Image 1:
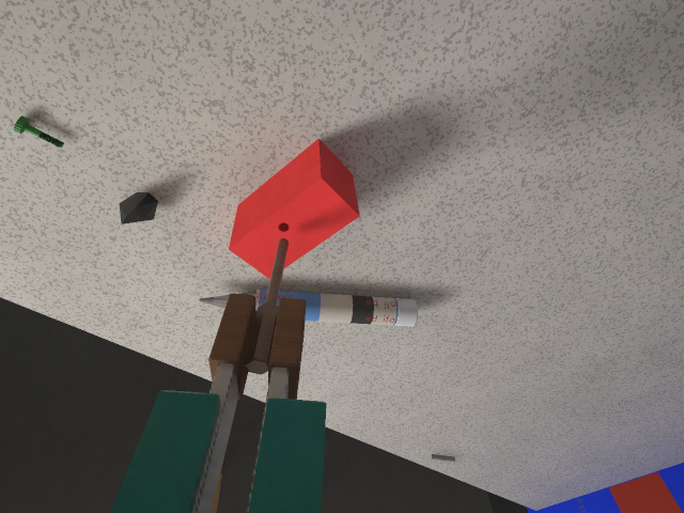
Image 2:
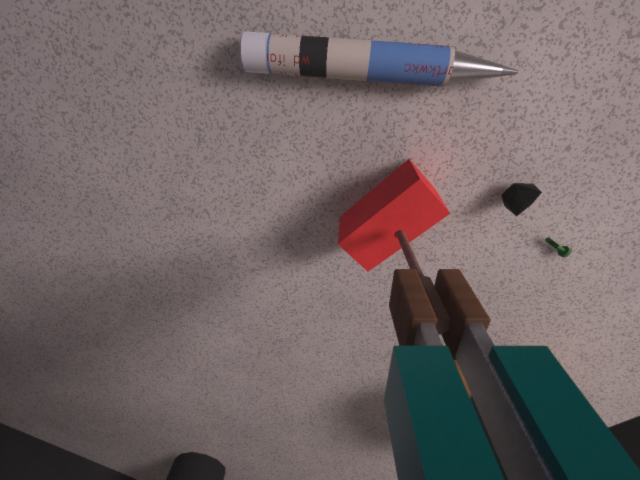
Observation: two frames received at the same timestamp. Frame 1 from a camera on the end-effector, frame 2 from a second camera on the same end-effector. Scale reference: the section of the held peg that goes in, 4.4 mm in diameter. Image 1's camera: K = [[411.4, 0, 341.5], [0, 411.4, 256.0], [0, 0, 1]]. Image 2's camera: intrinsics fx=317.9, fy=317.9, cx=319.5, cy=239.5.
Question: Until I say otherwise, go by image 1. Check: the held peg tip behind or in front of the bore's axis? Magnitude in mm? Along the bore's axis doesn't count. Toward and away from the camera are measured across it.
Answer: behind, 3.8 mm

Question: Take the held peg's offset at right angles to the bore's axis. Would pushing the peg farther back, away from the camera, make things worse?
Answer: Yes

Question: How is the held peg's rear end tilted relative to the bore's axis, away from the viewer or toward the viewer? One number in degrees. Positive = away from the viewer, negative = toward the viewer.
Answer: -1

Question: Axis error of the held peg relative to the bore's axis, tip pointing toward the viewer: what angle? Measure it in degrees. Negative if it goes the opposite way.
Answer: -1

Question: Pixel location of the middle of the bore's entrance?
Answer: [283, 227]

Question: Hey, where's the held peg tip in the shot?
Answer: [283, 242]

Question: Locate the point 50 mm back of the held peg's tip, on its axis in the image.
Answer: [264, 333]

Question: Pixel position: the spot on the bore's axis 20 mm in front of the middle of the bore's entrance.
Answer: [281, 258]

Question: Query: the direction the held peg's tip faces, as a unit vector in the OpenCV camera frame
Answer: [0.02, -0.63, 0.77]

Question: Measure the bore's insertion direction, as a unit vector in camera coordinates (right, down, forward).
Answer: [-0.07, -0.66, 0.75]

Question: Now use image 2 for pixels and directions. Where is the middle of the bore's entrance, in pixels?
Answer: [398, 234]

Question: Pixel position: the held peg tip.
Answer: [400, 233]

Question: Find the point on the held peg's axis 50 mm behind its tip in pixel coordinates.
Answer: [428, 300]

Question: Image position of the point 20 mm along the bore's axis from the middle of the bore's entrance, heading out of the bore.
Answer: [403, 255]

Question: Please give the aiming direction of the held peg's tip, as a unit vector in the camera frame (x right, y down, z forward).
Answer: [0.00, -0.53, 0.85]

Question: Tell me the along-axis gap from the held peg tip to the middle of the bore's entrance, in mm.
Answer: 5.6 mm

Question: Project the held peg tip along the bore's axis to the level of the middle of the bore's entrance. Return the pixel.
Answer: [399, 228]

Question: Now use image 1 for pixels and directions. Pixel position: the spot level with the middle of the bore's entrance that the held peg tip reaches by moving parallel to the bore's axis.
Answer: [284, 234]

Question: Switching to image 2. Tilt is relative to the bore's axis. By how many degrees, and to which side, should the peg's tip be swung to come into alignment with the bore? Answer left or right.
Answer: 4 degrees, right

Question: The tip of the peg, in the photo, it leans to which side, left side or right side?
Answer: left

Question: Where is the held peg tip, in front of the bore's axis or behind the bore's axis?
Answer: in front

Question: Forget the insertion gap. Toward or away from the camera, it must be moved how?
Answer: Away from the camera
